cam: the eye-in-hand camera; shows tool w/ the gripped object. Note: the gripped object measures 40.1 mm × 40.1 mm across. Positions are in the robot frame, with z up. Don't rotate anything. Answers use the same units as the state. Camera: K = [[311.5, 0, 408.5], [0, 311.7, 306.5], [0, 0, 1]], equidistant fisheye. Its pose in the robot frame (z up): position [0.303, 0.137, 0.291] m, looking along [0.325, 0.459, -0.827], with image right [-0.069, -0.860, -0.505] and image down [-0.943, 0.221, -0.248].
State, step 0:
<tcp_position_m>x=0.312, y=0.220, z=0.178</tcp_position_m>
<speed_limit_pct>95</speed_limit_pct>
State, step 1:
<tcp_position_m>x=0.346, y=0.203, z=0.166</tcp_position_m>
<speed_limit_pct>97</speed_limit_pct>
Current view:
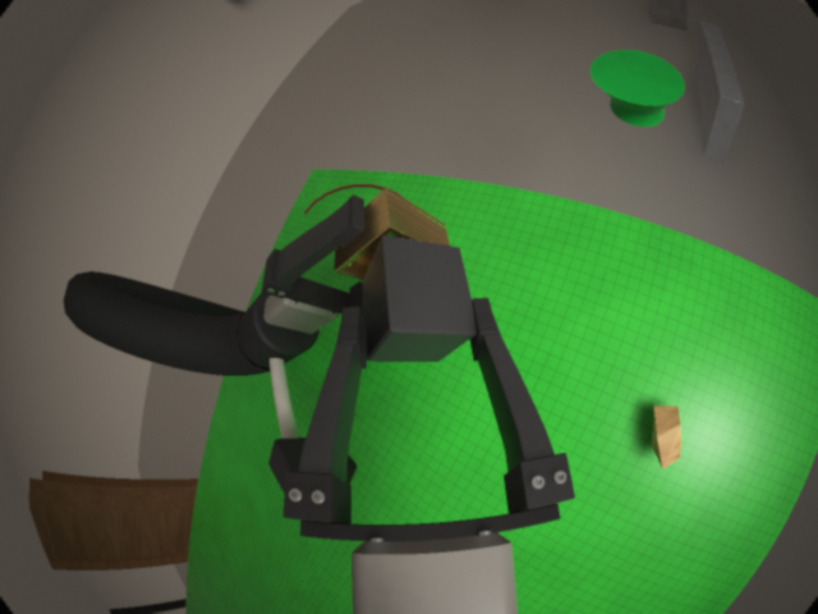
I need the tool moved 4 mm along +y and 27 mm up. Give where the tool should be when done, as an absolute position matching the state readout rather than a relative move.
x=0.346, y=0.207, z=0.193

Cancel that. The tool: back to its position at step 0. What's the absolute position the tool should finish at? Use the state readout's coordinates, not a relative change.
x=0.312, y=0.220, z=0.178
